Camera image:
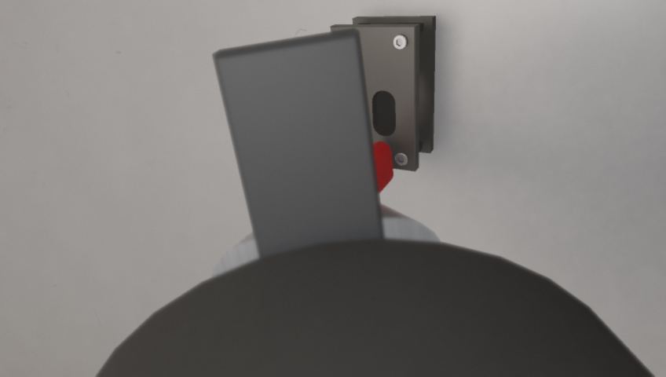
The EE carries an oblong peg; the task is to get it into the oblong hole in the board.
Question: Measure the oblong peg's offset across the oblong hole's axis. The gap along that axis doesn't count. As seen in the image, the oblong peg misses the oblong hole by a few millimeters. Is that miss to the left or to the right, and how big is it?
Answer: To the right, 2.8 mm

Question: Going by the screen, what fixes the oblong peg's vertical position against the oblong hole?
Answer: Bring it higher

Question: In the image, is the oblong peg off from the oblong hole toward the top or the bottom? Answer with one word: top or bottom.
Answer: bottom

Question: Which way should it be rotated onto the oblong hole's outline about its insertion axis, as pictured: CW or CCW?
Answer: CW

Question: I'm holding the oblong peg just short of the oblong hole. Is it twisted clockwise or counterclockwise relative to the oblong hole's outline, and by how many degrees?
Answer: Counterclockwise, 6 degrees.
